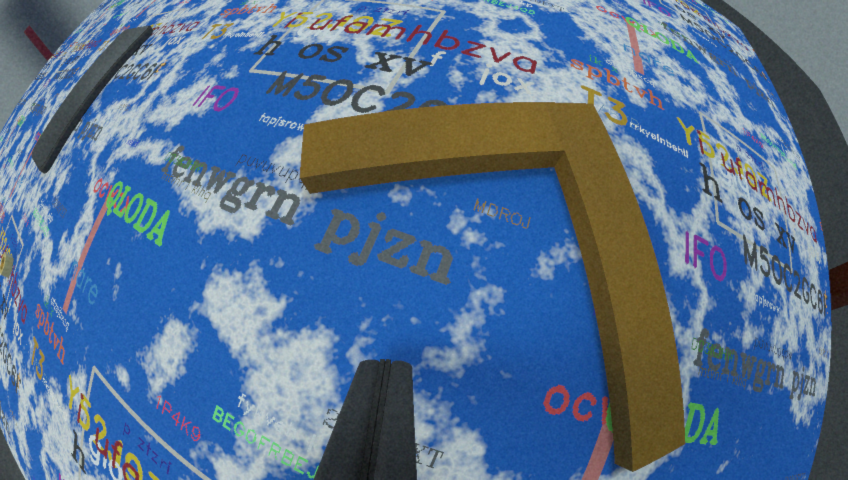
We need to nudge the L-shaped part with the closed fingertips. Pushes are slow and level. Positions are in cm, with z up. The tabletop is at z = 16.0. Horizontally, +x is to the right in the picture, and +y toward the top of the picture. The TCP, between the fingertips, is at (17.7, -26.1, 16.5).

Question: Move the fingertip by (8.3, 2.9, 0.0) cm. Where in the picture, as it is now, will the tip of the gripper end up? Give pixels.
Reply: (642, 257)

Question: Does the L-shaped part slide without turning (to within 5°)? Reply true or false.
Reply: false
